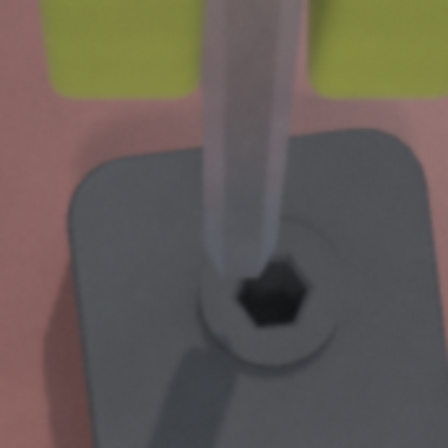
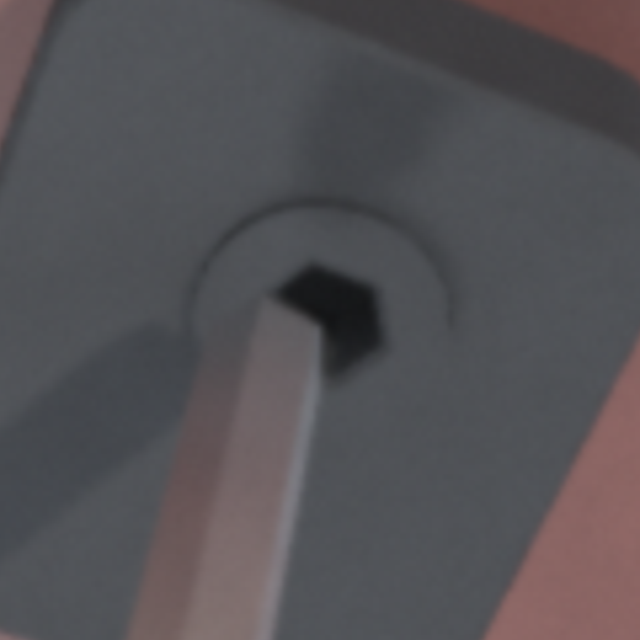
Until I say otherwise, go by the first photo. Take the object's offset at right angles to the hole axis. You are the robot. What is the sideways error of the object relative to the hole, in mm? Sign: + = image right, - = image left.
-4.5 mm
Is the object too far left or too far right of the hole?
left
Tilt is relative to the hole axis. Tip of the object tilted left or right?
Right
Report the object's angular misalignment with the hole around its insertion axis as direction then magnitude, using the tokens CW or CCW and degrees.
CW 7
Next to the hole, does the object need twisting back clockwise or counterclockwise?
counterclockwise
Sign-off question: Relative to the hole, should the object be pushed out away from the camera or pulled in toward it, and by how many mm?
In toward the camera, 0.7 mm
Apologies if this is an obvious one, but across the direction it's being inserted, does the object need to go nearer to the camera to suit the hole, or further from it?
nearer
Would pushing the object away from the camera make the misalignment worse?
Yes
